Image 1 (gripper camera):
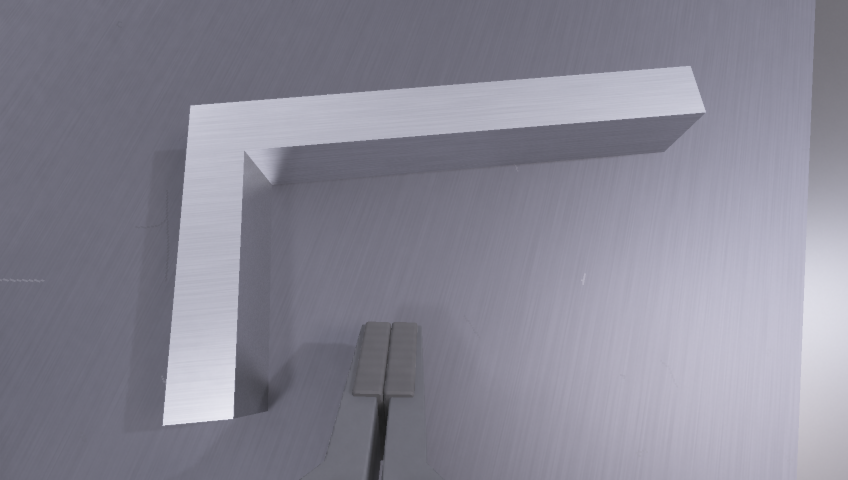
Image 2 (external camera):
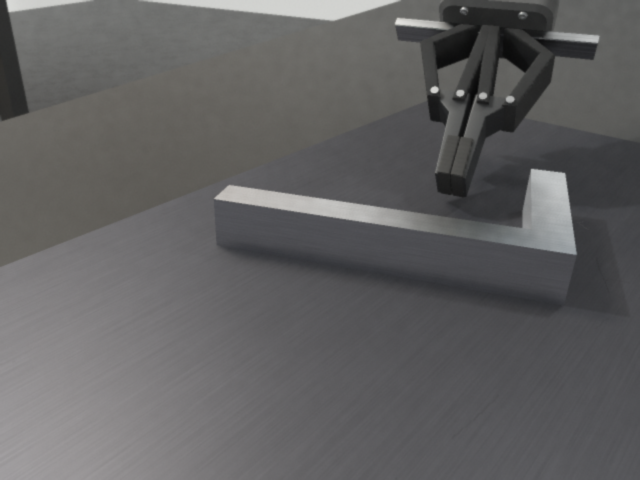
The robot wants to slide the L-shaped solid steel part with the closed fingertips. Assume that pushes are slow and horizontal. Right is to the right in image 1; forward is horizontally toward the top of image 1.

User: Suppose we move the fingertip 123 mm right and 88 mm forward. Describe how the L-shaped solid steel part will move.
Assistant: It slides along with almost no turn.

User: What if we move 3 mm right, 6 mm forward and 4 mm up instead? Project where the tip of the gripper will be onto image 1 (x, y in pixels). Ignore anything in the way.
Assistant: [403, 331]

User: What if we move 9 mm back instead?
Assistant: [392, 388]

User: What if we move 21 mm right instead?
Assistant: [464, 355]

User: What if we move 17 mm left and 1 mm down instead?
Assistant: [338, 355]
